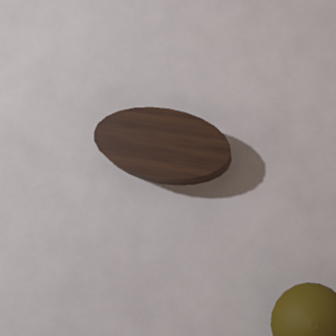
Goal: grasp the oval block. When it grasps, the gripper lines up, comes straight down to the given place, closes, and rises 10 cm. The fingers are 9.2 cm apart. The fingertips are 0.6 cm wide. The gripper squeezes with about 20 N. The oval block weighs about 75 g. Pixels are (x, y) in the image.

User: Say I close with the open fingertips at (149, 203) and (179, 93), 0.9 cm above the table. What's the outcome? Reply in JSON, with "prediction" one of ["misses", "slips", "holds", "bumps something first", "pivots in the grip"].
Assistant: {"prediction": "holds"}
